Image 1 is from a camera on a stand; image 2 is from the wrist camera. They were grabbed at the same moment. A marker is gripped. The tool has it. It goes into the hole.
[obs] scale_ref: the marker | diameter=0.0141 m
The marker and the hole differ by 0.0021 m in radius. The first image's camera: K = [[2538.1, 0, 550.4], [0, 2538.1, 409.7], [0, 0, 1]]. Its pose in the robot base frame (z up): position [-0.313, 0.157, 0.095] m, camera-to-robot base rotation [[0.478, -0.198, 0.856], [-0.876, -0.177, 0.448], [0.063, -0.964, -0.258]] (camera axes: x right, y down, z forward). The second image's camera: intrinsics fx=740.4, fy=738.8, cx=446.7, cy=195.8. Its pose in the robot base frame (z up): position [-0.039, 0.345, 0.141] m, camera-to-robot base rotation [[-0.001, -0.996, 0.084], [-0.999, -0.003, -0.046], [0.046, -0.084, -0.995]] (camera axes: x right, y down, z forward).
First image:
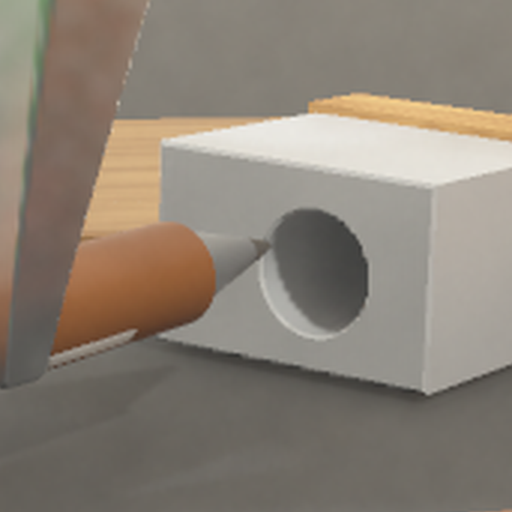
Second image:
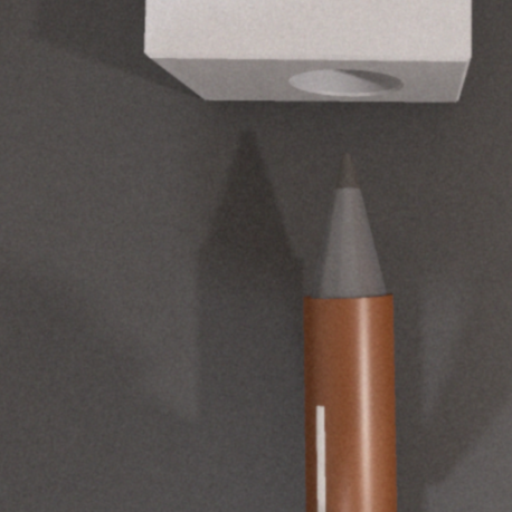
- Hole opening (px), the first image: (313, 273)
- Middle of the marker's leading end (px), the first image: (266, 245)
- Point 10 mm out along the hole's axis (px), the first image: (274, 284)
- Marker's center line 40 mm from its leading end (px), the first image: (91, 297)
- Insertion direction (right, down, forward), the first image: [0.48, -0.20, 0.86]
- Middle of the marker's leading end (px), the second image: (346, 154)
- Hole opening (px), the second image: (347, 83)
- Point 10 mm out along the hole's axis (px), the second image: (346, 141)
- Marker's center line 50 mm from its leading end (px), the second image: (351, 470)
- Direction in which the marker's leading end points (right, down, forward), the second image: [-0.02, -1.00, 0.06]
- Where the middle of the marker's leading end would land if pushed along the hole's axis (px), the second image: (347, 75)
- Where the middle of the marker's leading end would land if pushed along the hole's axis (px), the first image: (318, 232)

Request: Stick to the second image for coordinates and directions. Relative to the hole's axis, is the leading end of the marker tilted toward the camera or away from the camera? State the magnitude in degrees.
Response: Toward, 1 degree

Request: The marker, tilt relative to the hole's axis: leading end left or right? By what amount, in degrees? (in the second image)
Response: Left, 1 degree

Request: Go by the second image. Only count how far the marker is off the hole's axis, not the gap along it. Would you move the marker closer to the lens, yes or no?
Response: No

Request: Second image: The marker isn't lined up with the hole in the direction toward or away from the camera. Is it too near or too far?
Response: Too near
